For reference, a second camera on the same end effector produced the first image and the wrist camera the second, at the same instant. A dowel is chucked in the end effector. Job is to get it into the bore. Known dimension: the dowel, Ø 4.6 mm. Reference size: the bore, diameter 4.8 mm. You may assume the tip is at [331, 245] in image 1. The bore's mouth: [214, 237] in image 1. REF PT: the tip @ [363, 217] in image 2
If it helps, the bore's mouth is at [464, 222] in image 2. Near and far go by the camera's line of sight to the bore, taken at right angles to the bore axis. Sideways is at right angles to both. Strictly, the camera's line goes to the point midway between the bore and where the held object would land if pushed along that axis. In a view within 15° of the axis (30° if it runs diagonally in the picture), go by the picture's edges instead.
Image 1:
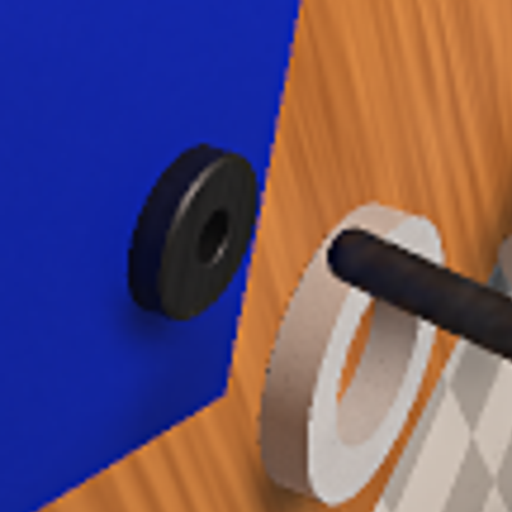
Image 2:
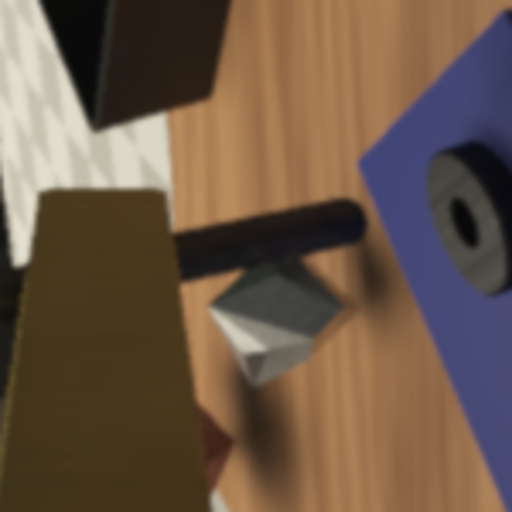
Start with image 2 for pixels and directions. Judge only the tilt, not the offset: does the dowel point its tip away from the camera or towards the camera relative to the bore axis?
Away

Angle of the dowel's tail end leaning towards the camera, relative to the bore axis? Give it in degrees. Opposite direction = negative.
7

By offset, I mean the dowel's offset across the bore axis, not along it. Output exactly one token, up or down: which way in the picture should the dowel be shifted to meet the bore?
down

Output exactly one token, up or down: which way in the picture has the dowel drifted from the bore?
up

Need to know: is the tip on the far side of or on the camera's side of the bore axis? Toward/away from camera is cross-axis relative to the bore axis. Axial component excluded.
Far side

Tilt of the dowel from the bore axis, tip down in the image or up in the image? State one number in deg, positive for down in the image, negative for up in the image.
5

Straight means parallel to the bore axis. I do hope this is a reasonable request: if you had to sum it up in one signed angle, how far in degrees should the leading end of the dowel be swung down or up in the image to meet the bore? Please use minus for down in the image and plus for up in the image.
+5°
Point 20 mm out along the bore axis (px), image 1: [407, 301]
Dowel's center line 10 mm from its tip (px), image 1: [427, 290]
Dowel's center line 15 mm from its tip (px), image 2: [238, 244]
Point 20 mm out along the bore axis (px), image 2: [296, 282]
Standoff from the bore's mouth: 9.9 mm
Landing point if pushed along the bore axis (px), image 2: [443, 190]
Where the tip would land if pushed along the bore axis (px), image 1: [239, 215]

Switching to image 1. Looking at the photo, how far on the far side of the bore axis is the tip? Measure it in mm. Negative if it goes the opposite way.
3.0
